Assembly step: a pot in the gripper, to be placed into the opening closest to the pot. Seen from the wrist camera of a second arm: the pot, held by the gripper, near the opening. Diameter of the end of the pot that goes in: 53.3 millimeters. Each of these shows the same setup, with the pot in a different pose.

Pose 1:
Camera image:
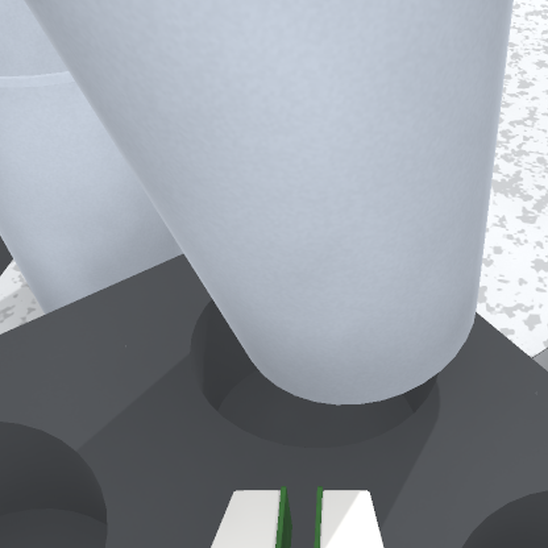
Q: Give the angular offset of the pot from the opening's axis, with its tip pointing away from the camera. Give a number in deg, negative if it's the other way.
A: 6

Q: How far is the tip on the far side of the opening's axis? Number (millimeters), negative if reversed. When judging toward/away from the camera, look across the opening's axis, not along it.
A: 4
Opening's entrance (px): [317, 342]
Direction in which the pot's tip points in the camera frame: [0.14, 0.52, 0.84]

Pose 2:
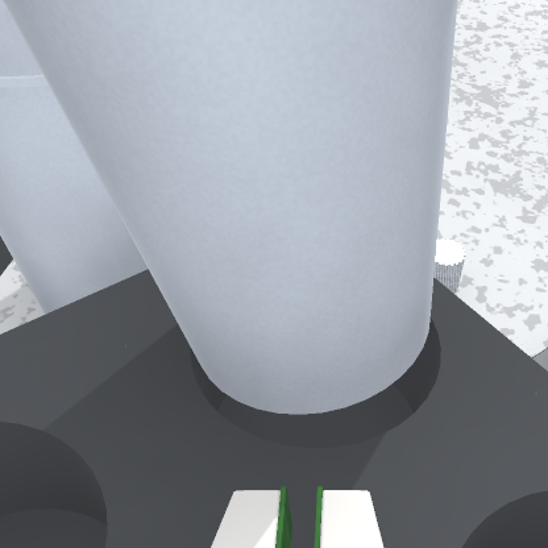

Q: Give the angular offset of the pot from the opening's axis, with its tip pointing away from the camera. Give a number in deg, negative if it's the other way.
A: -1

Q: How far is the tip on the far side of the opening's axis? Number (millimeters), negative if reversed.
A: 3
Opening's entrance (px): [317, 342]
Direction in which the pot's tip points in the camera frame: [0.09, 0.61, 0.79]

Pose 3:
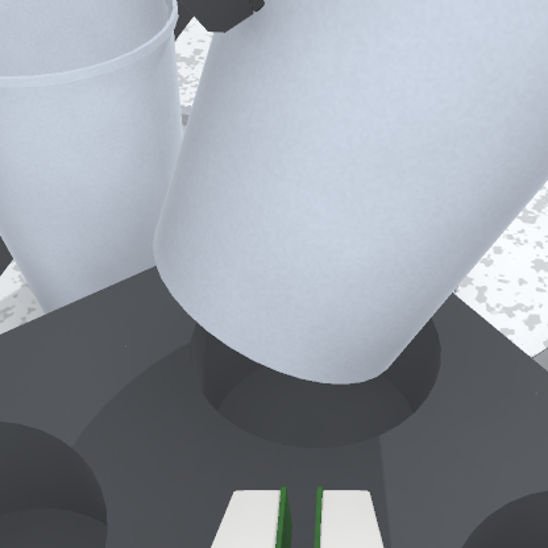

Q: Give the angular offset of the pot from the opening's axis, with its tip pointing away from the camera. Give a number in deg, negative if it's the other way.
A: -11

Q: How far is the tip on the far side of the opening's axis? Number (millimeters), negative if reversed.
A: -3
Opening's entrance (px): [317, 342]
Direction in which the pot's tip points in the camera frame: [-0.48, 0.67, 0.56]

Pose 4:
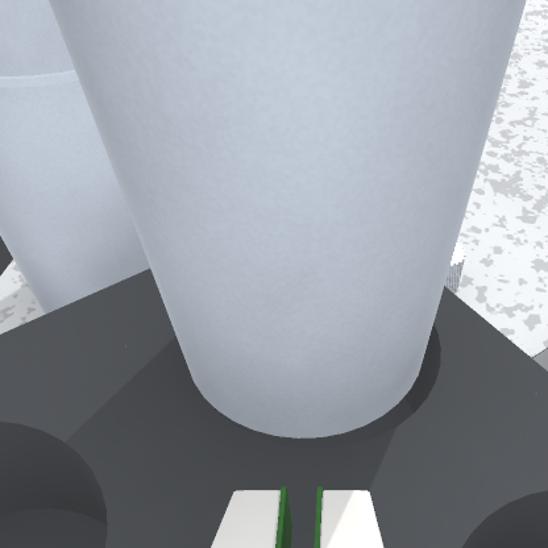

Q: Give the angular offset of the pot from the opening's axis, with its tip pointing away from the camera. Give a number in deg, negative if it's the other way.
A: 1

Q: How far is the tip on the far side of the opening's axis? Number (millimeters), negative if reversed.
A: -1
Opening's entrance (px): [317, 342]
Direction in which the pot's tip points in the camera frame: [-0.04, 0.59, 0.80]

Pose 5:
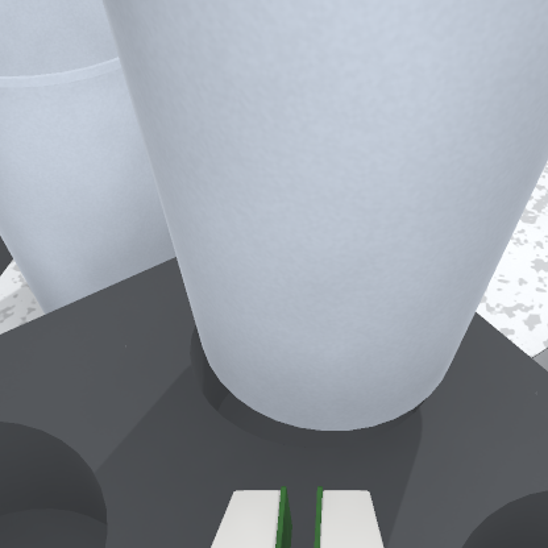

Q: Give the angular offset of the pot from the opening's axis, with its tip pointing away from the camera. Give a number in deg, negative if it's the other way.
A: 4

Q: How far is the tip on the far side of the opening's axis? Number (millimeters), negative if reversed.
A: -6
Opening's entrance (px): [317, 342]
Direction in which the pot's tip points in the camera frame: [-0.09, 0.54, 0.83]

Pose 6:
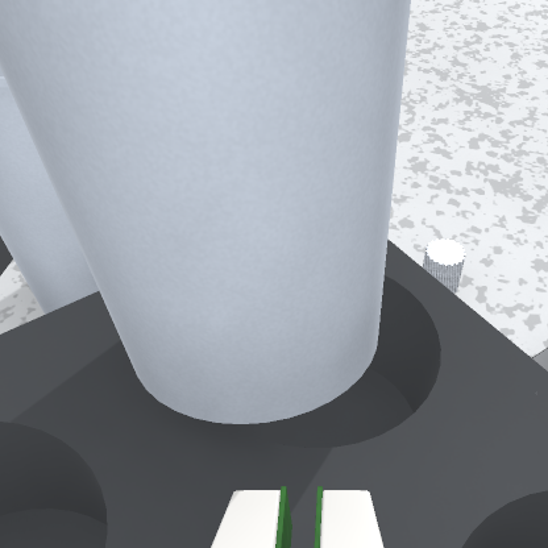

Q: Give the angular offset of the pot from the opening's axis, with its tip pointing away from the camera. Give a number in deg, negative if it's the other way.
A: -8

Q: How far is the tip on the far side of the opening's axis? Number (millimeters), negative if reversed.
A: -2
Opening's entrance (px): [317, 342]
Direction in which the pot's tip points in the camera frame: [0.01, 0.70, 0.71]

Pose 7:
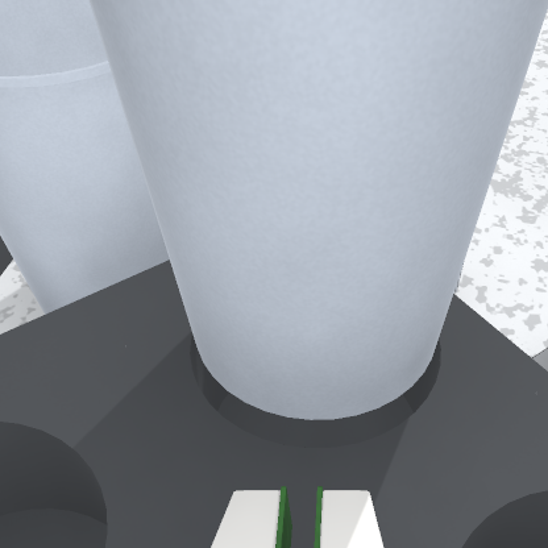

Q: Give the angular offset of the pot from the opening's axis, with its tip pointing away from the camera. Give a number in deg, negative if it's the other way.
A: 0

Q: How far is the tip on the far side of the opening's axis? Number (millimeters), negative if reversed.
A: 0
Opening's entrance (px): [317, 342]
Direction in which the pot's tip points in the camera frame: [-0.06, 0.60, 0.80]

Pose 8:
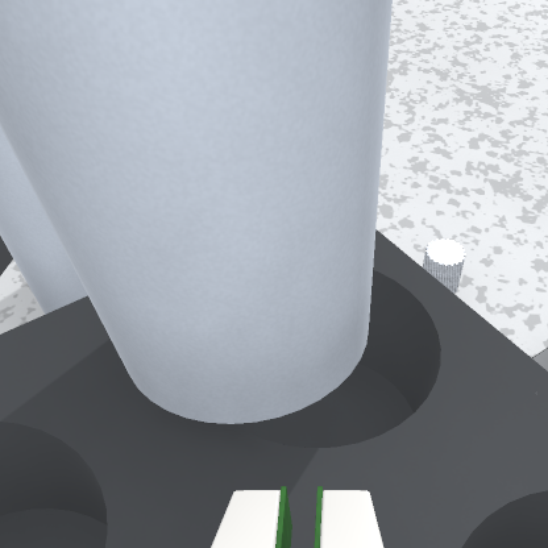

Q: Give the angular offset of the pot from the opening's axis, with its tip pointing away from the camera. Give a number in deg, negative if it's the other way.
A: -5

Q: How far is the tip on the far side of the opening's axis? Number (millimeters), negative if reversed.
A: 0
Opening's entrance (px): [317, 342]
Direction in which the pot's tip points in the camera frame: [0.02, 0.66, 0.75]
